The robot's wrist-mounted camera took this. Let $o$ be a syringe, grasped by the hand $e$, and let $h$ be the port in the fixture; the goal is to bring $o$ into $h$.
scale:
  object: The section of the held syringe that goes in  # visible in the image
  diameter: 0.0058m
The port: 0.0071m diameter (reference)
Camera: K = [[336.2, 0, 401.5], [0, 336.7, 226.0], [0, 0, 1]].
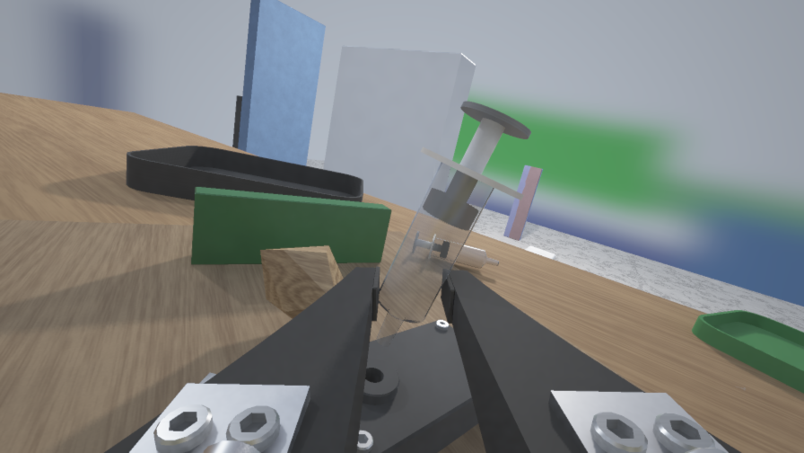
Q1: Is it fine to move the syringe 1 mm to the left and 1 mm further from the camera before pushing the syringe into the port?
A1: No. Swing the syringe's tail end 13° to the left, pivoting on its tip. Then make that move, and push it straight in.
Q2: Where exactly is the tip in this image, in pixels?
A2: (382, 341)
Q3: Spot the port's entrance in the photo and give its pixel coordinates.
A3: (373, 374)
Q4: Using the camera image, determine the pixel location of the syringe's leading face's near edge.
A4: (382, 345)
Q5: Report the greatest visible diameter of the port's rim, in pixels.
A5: 21 px
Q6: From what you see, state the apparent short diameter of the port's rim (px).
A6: 15 px
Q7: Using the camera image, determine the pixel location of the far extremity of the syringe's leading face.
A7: (383, 337)
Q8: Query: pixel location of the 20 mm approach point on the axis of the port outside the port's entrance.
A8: (385, 322)
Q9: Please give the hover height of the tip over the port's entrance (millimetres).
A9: 14 mm
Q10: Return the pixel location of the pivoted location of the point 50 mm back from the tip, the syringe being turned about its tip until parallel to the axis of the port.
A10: (418, 187)
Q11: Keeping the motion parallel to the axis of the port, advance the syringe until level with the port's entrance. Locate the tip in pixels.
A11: (374, 377)
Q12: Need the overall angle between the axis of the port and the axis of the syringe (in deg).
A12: 13°
